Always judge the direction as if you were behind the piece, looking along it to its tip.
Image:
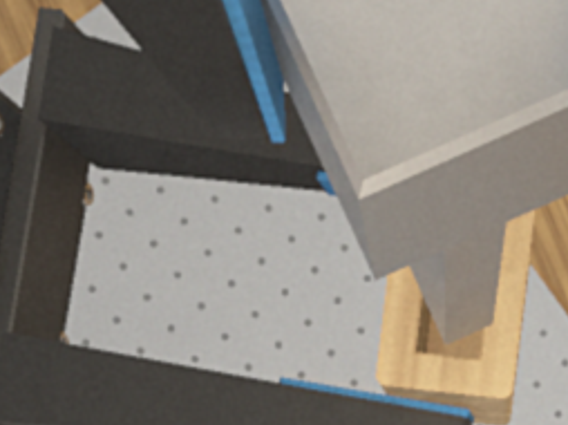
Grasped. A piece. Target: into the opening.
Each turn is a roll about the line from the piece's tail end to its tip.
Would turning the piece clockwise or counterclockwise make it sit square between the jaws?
Clockwise
